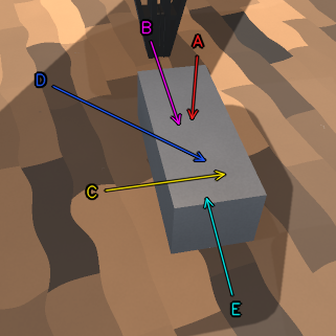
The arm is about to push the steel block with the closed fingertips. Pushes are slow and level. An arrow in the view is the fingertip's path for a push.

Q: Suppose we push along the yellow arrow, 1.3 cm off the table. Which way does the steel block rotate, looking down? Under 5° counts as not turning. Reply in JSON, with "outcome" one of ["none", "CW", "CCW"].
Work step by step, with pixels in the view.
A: The push goes from (105, 190) to (224, 174).
In the view, it goes mostly right.
The center of mass is at (190, 148).
The push's line passes below the center of mass.
Pushing right, below the center of mass, turns it counterclockwise.
Answer: {"outcome": "CCW"}
